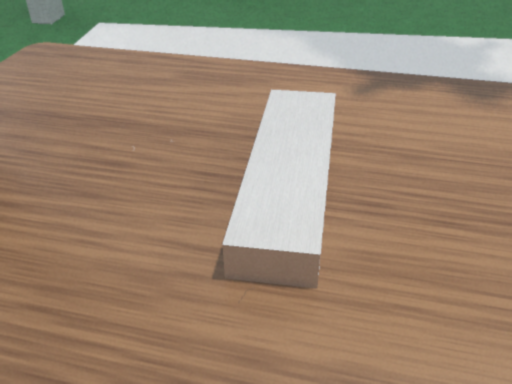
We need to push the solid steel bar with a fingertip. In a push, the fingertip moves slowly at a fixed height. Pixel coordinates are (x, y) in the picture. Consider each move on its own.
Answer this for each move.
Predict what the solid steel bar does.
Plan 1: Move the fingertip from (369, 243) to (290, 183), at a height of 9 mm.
It slides, and turns clockwise by about 20° (seen from above).
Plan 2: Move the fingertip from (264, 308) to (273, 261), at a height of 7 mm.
It slides along with almost no turn.
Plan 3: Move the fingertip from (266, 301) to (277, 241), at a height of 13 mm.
It slides along with almost no turn.
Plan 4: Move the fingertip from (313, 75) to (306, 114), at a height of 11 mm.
It slides along with almost no turn.
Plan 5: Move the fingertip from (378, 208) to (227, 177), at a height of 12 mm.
It slides, and turns clockwise by about 40° (seen from above).
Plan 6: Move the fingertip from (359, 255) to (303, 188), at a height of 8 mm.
It slides, and turns clockwise by about 15° (seen from above).
